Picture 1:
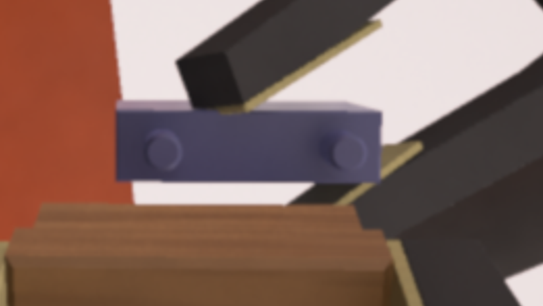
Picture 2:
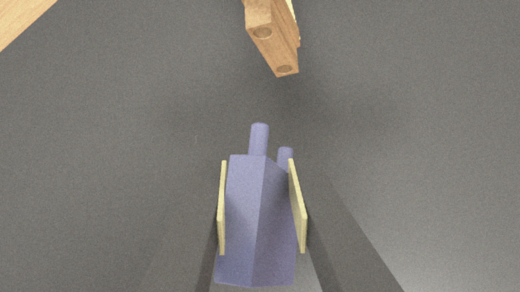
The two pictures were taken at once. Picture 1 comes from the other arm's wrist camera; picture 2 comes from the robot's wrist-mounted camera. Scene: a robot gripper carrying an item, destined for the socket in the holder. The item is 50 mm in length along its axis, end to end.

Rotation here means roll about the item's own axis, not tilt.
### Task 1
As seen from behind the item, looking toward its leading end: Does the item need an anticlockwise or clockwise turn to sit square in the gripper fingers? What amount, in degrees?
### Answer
22° clockwise

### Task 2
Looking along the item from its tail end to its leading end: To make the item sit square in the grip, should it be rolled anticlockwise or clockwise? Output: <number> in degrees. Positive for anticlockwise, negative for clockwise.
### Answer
-22
